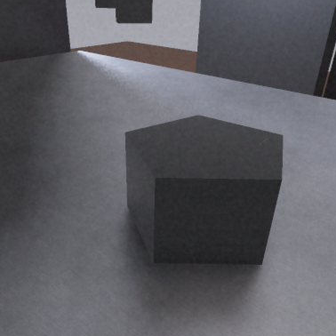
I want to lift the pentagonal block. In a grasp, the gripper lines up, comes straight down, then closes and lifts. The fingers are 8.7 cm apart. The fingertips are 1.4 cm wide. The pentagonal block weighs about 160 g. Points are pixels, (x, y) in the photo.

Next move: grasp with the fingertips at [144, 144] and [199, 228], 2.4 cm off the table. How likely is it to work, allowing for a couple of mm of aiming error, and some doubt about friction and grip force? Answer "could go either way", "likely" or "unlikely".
likely
